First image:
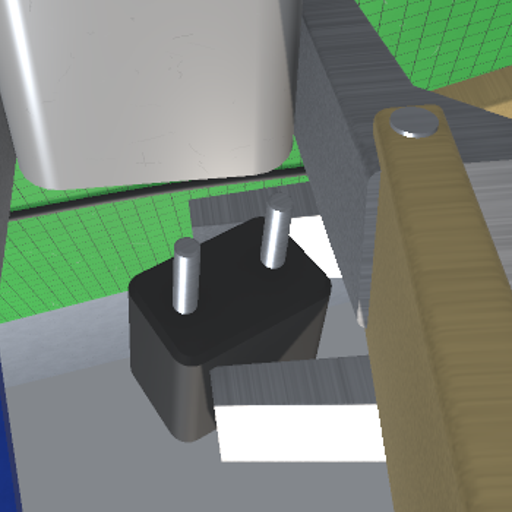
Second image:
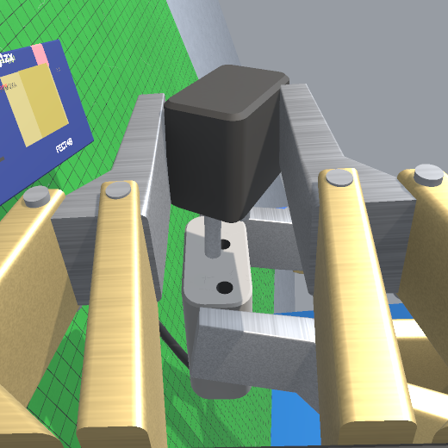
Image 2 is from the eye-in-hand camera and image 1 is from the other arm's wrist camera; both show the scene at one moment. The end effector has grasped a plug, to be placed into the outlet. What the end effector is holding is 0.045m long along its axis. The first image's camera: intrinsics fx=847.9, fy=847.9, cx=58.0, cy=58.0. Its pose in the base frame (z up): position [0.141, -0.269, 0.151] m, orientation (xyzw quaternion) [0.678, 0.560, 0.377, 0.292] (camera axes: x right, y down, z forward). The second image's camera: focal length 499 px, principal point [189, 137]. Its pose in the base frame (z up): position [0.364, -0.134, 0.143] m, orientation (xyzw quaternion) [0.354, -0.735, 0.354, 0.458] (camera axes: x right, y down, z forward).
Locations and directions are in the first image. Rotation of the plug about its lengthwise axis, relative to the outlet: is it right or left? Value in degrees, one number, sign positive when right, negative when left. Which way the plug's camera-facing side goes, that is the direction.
28
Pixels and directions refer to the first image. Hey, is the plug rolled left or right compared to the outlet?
Right
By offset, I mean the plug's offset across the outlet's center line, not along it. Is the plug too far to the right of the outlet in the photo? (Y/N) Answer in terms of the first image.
Y
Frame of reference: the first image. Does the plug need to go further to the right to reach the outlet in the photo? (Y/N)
N
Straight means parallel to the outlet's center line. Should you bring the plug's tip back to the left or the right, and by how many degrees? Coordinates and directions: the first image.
The left, 4°
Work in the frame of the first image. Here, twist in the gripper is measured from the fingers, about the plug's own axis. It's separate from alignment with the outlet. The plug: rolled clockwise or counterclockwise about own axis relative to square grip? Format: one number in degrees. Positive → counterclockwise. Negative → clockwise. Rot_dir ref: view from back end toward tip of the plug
-28
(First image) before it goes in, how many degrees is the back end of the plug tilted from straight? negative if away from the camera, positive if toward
+2°
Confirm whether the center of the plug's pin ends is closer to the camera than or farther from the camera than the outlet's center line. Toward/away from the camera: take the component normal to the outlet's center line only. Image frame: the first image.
Closer
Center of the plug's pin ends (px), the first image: [235, 222]
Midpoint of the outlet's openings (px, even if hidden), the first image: [181, 141]
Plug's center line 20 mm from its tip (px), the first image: [228, 293]
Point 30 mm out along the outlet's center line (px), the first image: [188, 256]
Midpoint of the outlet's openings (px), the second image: [223, 264]
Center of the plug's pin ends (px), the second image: [228, 235]
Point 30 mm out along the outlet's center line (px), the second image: [220, 187]
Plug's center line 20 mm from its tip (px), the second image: [229, 174]
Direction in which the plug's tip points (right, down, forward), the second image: [0.03, 0.90, 0.44]
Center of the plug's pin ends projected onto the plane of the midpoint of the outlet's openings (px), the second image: [230, 283]
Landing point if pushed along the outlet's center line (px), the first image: [235, 145]
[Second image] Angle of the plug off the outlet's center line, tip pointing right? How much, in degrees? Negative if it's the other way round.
-2
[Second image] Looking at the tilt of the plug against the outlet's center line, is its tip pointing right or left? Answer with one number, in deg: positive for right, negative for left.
-2
